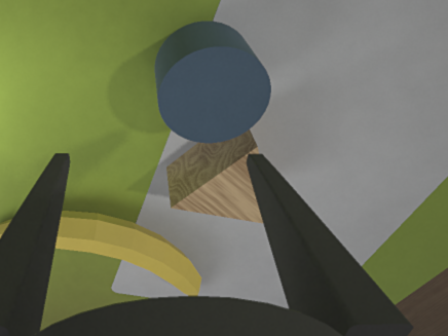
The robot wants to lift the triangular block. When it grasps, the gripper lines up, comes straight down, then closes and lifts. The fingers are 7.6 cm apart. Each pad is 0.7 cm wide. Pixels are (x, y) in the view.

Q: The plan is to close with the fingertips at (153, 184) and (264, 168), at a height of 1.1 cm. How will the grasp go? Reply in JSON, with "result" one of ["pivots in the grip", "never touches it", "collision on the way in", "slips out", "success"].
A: {"result": "success"}
